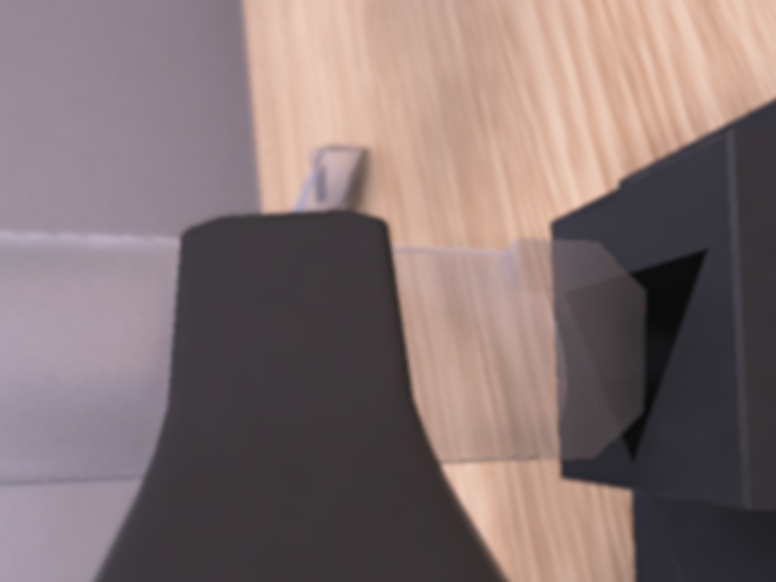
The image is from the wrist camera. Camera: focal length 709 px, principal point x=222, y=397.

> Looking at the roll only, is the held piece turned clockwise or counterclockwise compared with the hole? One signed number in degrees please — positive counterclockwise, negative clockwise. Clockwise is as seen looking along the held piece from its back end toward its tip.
26

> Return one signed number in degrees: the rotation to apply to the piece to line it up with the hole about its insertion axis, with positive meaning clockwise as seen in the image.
26

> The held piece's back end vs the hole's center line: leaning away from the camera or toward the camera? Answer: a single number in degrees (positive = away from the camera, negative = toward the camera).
-10

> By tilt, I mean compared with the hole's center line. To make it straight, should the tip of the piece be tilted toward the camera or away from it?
The tip should be tilted 10° toward the camera.

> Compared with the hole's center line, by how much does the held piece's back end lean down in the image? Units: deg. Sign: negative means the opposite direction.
-1

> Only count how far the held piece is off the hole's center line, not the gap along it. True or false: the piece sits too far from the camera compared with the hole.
False

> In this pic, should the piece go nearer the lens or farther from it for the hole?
Farther
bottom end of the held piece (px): x=617, y=351
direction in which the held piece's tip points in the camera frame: [0.97, -0.02, 0.25]
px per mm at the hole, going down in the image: 9.3
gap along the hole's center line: 2 mm
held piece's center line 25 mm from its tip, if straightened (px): x=386, y=356
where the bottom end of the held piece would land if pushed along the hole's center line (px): x=634, y=351
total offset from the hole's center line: 2 mm
